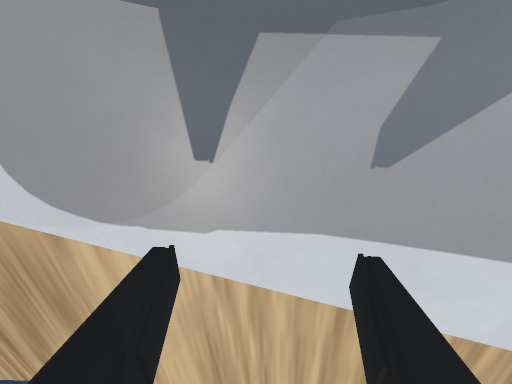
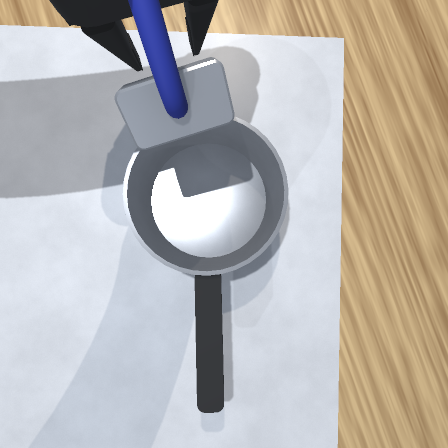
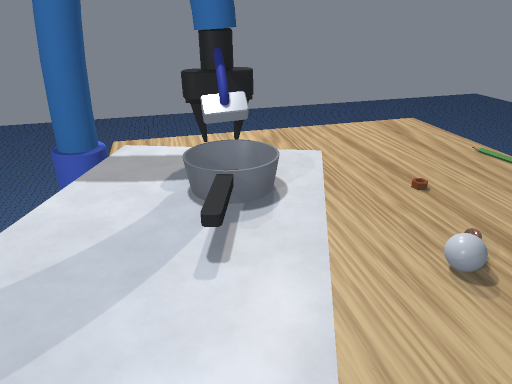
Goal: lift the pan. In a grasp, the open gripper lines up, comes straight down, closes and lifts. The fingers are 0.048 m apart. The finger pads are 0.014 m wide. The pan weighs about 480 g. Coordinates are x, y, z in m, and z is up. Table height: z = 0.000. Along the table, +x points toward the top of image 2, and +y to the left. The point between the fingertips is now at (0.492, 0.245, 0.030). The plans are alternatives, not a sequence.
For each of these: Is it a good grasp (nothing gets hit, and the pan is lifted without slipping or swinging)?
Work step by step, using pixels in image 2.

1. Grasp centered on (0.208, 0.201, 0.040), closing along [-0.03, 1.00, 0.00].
Open fingertips: (183, 378) and (241, 377)
Their height above the table: 0.040 m
Way in: clear.
The fingers overlap it by 0.006 m from their tips.
Width at the pads: 0.021 m
Once gripped, the pads press on it head-on.
Weight: about 480 g
Center of mass: (208, 205), 0.147 m horizontally from the middle of where it's gripped
That's more twist than the pads can resist.
Answer: No.

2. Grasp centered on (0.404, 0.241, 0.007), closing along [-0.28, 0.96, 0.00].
Open fingertips: (150, 163) and (197, 150)
Their height above the table: 0.007 m
Way in: a finger hits the pan at (136, 149).
Answer: No.
